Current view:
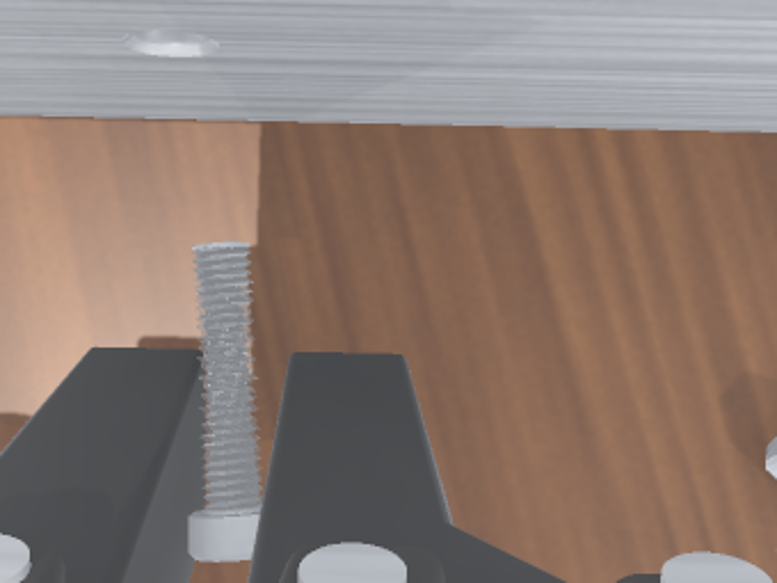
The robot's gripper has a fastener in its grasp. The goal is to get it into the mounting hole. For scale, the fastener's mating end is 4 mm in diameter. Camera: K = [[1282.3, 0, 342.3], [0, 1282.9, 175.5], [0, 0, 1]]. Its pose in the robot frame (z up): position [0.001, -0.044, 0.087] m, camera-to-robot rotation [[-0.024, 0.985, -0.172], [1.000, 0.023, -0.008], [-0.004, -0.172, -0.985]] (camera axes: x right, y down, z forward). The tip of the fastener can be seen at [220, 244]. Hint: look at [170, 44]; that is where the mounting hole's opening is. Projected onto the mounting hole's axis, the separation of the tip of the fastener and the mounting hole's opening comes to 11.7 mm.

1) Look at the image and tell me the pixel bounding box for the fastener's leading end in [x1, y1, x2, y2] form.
[190, 241, 250, 248]

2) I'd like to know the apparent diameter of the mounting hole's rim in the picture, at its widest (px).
80 px

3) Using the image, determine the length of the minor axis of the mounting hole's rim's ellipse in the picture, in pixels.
21 px

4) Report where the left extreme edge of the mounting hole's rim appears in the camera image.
[131, 41]

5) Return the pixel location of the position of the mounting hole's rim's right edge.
[210, 46]

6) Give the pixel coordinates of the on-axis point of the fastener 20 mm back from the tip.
[236, 554]

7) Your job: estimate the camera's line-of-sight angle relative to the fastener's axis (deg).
84 degrees

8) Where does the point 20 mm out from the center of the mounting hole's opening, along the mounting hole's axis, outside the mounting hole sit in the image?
[155, 366]

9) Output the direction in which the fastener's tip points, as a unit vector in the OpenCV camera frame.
[-0.07, -0.99, 0.15]

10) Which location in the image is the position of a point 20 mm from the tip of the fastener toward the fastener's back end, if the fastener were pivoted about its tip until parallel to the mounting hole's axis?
[208, 555]

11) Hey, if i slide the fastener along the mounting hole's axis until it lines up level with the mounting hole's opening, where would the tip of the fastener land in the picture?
[227, 73]

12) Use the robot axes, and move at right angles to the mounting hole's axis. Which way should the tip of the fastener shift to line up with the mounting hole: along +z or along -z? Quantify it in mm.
+z, 7.2 mm

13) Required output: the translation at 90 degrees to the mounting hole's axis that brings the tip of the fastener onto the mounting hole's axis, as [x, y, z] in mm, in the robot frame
[0.0, -2.9, 7.2]

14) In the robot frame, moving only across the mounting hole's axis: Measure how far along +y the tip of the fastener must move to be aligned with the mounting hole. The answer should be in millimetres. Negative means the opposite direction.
-2.9

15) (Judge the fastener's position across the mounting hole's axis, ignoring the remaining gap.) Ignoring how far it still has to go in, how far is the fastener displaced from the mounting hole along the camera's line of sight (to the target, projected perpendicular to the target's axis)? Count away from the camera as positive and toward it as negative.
+6.7 mm

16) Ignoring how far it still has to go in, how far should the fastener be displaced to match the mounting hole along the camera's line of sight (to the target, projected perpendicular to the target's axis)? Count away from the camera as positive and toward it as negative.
-6.7 mm

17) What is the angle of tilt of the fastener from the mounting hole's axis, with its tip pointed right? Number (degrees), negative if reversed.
-5

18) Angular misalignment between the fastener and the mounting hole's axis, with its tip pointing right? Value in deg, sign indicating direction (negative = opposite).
-5

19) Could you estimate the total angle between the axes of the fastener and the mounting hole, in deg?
5 degrees
